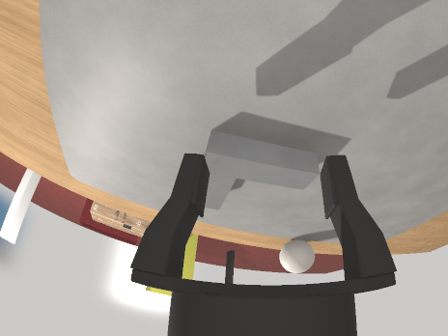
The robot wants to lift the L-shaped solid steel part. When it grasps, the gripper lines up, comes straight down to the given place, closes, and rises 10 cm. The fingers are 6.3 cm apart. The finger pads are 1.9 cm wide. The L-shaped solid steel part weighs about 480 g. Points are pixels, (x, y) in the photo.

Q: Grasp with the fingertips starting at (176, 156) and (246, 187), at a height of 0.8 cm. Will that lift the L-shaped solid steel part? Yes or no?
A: Yes
